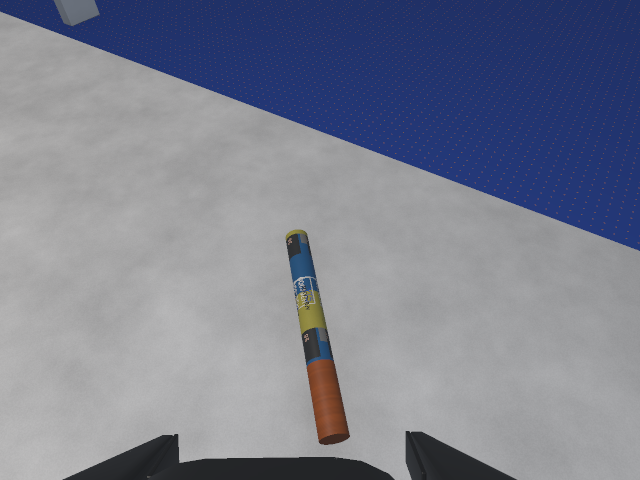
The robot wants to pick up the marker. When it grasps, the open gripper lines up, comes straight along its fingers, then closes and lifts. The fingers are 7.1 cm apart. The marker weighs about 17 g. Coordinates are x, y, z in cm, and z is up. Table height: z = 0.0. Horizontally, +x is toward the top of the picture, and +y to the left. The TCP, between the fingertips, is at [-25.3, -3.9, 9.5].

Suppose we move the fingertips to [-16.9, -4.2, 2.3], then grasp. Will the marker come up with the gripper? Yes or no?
No
